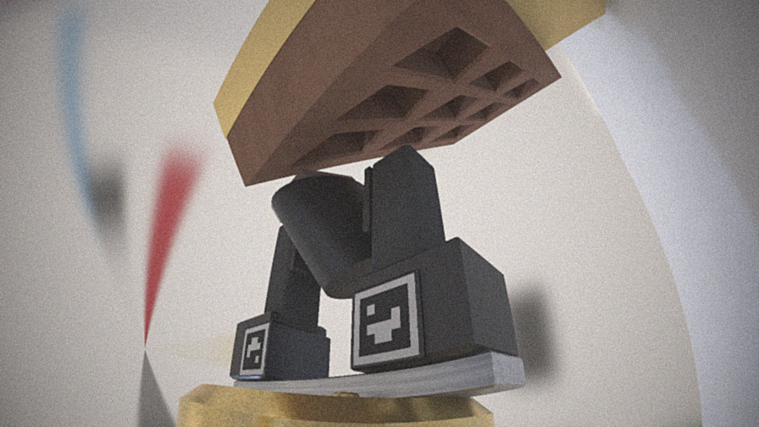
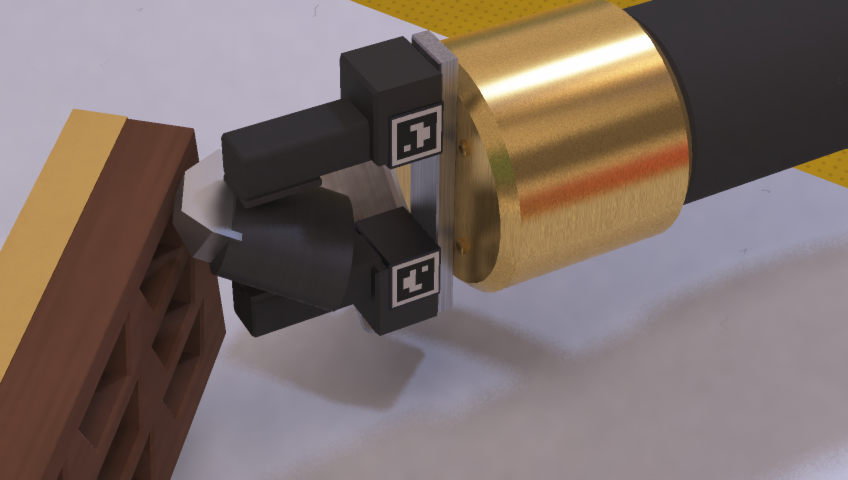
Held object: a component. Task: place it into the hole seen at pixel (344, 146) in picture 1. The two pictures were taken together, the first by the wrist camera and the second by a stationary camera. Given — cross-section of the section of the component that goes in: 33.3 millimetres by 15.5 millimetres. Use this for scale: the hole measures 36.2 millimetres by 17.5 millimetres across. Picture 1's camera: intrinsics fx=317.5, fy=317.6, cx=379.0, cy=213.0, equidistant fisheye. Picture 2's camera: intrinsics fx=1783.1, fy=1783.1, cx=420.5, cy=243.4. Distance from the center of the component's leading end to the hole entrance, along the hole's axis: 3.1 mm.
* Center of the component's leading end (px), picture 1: (309, 178)
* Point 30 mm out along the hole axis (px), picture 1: (383, 222)
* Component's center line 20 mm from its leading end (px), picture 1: (336, 213)
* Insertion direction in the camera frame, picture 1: [-0.45, -0.89, 0.06]
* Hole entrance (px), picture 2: (167, 258)
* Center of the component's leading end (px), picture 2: (178, 200)
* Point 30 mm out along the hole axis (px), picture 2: (273, 275)
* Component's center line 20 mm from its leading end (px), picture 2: (248, 222)
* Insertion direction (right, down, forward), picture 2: [-0.98, -0.15, 0.16]
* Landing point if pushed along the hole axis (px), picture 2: (167, 198)
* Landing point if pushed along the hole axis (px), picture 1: (306, 171)

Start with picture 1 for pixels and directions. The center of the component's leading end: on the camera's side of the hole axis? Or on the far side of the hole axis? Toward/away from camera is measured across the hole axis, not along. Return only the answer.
Far side

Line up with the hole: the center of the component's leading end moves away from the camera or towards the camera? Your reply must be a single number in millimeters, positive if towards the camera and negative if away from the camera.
7

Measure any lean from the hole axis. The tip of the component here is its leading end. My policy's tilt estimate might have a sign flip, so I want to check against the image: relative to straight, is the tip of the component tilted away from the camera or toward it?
The tip is tilted away from the camera.

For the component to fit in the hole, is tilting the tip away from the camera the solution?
No

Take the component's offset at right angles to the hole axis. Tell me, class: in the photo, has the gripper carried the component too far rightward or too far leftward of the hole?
It has carried it too far leftward.

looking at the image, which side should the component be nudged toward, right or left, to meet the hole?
right

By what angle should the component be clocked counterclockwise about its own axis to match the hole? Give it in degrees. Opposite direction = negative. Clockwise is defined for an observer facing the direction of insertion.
8

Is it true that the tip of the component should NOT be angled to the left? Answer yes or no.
yes

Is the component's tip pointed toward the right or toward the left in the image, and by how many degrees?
Toward the left, 10°

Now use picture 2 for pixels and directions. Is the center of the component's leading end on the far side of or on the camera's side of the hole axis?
Camera's side

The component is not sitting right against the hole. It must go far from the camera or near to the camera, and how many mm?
Far from the camera, by 8 mm.
